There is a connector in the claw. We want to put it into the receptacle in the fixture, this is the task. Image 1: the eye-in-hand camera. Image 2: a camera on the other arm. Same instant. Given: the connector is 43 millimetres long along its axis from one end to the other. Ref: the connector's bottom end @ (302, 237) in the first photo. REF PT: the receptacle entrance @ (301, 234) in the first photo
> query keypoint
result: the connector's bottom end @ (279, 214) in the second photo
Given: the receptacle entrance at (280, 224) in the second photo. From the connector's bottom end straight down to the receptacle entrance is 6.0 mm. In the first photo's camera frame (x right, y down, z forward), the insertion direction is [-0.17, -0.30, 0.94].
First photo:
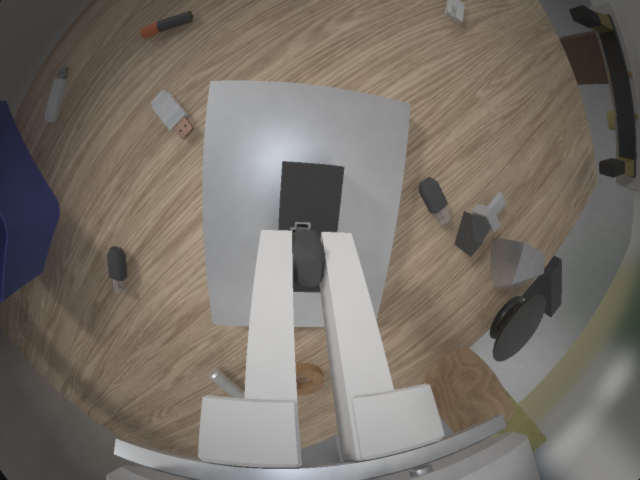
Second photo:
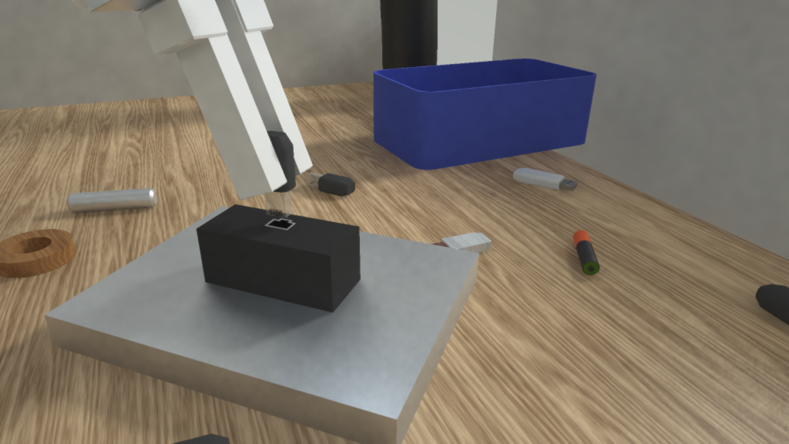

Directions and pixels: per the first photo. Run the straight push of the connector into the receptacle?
Yes. It's lined up and straight, so push it straight in.
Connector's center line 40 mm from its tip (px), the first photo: (308, 269)
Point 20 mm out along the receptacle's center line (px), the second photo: (277, 189)
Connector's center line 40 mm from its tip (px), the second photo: (273, 139)
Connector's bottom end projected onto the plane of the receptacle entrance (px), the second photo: (280, 224)
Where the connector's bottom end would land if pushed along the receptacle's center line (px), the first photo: (301, 234)
